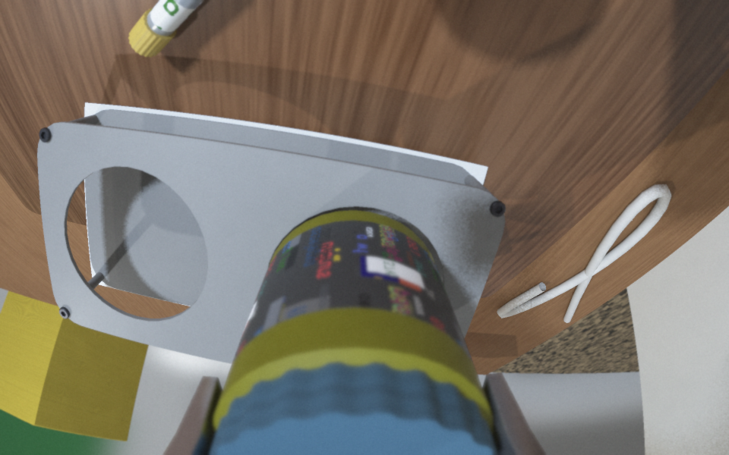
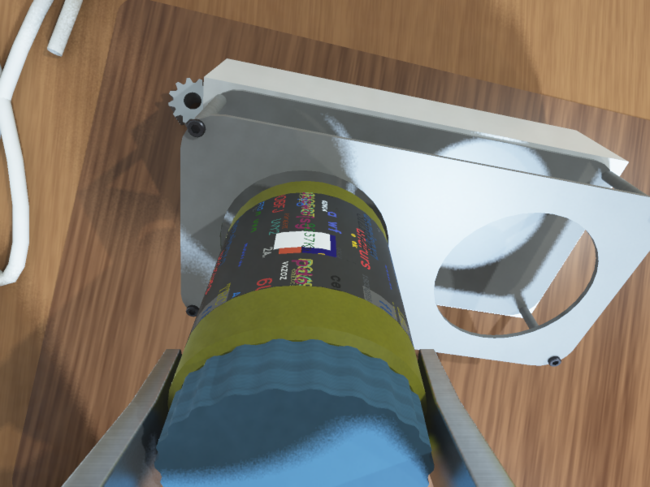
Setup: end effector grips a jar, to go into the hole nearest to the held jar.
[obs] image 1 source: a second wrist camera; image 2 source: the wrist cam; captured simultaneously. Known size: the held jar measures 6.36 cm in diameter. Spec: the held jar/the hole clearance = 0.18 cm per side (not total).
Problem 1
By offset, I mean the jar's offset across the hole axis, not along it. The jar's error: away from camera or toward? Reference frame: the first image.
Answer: Toward the camera.
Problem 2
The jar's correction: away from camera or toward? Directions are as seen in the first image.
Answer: Away from the camera.
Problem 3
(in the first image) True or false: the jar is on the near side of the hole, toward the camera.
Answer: True
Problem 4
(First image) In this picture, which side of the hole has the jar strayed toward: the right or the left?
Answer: It has strayed toward the left.
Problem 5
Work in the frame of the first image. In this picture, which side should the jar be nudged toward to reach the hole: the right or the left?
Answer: It should be nudged toward the right.
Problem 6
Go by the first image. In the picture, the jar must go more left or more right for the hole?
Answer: More right
